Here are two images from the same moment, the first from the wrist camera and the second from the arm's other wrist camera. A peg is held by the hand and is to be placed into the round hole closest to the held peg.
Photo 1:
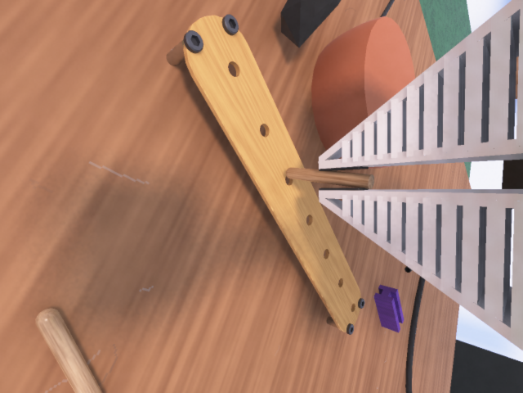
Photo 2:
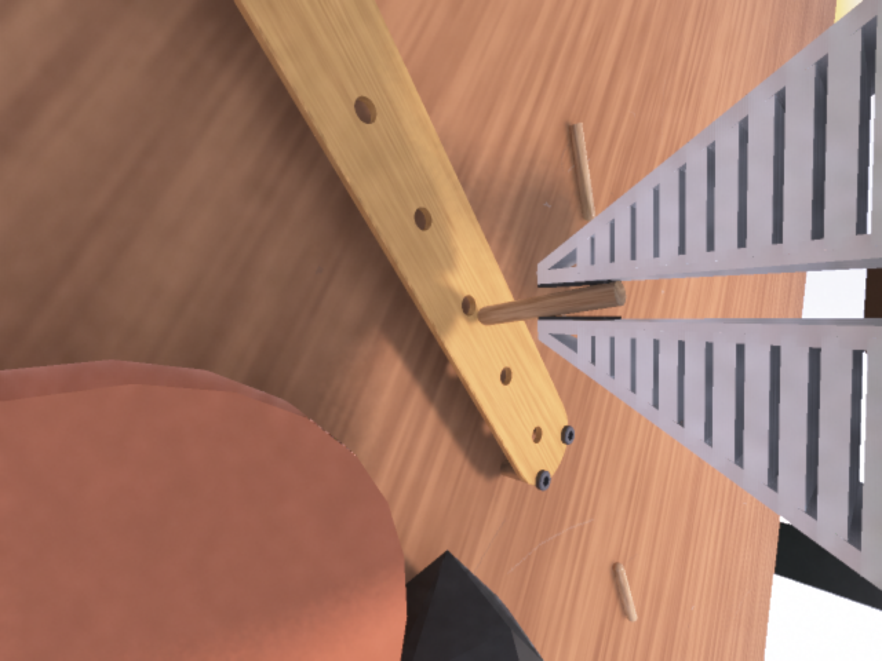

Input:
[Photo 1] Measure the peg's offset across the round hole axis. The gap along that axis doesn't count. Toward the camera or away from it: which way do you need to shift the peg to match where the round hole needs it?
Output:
Away
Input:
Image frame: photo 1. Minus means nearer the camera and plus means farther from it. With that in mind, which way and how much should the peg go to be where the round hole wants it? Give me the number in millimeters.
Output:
+2.8 mm
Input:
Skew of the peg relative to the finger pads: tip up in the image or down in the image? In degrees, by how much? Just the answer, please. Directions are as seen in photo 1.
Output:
Up, 7 degrees
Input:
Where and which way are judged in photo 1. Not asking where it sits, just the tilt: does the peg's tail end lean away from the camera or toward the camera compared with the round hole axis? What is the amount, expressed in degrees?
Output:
0 degrees
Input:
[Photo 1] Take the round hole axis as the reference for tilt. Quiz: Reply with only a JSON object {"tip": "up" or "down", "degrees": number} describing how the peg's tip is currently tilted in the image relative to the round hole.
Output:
{"tip": "up", "degrees": 7}
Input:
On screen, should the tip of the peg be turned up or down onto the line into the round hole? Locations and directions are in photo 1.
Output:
down
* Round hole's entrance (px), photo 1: [289, 179]
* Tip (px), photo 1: [287, 172]
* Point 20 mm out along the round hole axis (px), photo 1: [327, 178]
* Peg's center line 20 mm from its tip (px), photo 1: [325, 176]
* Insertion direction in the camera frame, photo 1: [-0.69, -0.02, 0.72]
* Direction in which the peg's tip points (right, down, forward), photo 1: [-0.70, -0.15, 0.70]
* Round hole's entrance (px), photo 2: [468, 305]
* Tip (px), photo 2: [480, 317]
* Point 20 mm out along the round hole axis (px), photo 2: [533, 303]
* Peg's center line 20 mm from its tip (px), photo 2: [544, 306]
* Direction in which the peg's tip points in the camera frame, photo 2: [-0.67, 0.10, 0.73]
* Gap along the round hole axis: 1.3 mm
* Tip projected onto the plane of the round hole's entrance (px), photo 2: [476, 317]
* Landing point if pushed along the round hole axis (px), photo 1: [285, 172]
